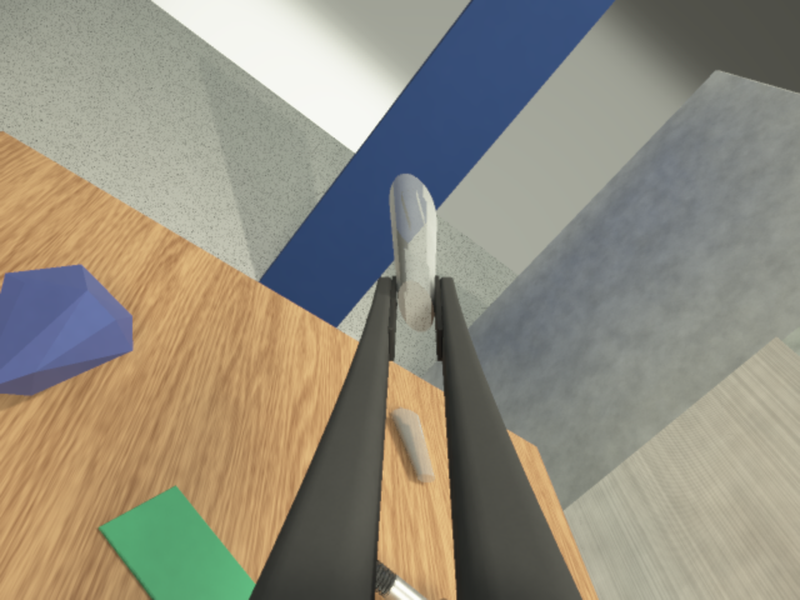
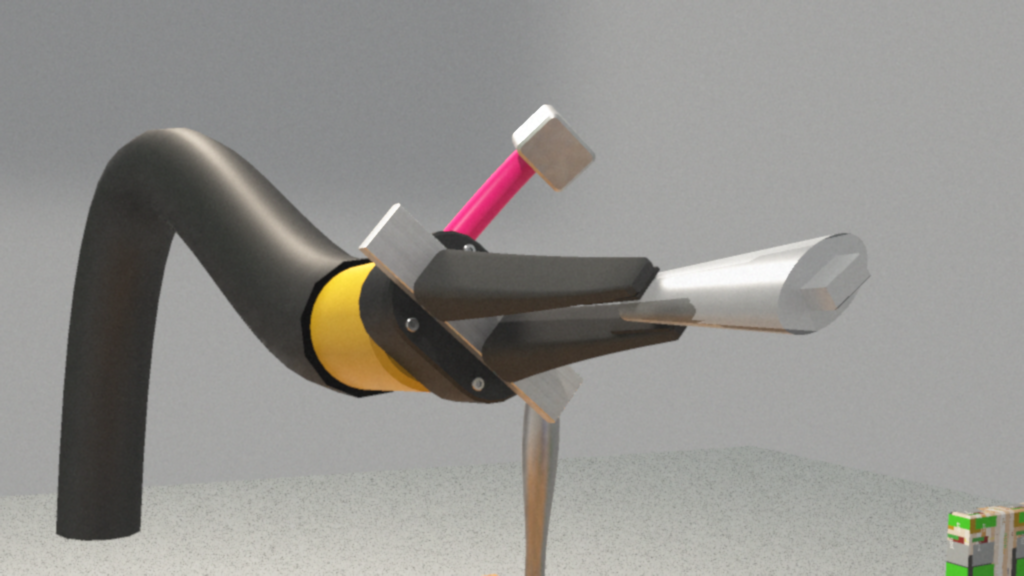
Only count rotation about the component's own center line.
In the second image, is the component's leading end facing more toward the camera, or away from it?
toward

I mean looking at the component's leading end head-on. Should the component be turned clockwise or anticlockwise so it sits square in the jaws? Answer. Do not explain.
anticlockwise
